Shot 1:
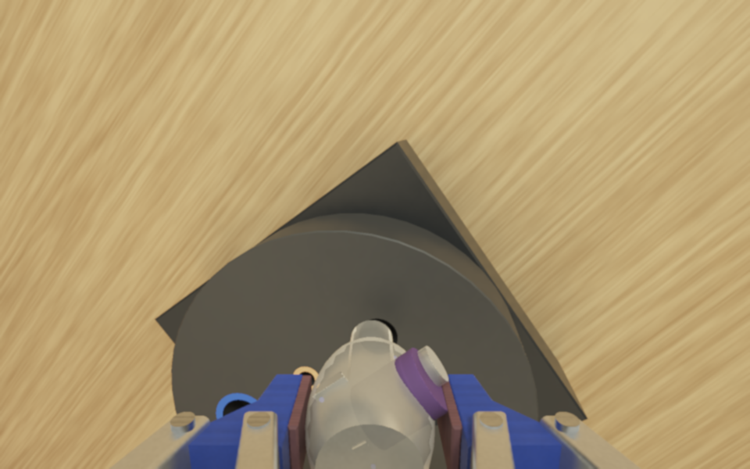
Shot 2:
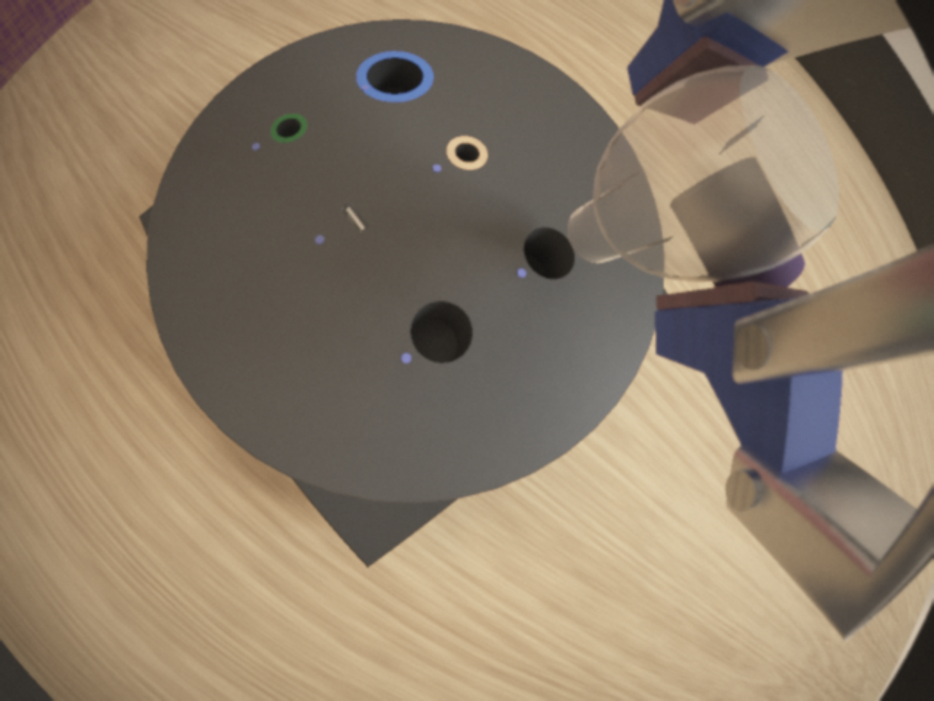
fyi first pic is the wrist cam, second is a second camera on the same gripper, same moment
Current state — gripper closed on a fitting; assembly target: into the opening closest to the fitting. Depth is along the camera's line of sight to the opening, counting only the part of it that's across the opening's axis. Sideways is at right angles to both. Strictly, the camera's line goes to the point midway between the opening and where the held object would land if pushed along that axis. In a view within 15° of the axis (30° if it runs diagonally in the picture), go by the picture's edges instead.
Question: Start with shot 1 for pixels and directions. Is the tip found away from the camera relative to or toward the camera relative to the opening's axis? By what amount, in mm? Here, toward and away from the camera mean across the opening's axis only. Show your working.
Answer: Shot 1: tip at [371, 338], opening at [378, 336]
Shot 2: tip at [592, 234], opening at [549, 252]
Let g be the gap along the axis, d the offset away from shot 1's camera, and s the offset to the right in shot 1
s ≈ -2.0 mm
In shot 1 it looks 1.2 mm out along the axis: 0.48 g + 0.88 d + 0.01 s = 1.2
In shot 2 it looks 10.1 mm out along the axis: 0.52 g - 0.47 d - 0.72 s = 10.1
Solving: g = 12.0 mm, d = -5.2 mm
Answer: toward, 5.2 mm
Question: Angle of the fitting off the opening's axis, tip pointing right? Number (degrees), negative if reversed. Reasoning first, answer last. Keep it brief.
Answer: Tip at [371, 338]
50 mm back along its center line: [369, 454]
If it were straight, that would be at [333, 452]
The difference has a component of 35.2 px right
At about 4.85 px/mm, that's 35.2 / 4.85 = 7.3 mm
Its rear end leans asin(7.3 / 50) = 8° that way, so its tip points left
Answer: -8
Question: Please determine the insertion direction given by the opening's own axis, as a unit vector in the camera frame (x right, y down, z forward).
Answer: [0.15, -0.24, 0.96]
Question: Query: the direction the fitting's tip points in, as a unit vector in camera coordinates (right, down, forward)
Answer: [0.00, -0.24, 0.97]
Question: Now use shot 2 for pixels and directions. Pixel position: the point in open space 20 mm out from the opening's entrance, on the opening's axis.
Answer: [587, 219]
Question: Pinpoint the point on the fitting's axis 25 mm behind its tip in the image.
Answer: [660, 203]
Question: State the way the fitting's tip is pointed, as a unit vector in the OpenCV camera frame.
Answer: [-0.20, -0.03, 0.98]
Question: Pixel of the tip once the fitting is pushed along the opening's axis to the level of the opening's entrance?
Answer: [569, 252]
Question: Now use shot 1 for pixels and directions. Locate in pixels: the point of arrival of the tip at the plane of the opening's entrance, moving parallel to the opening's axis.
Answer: [377, 322]
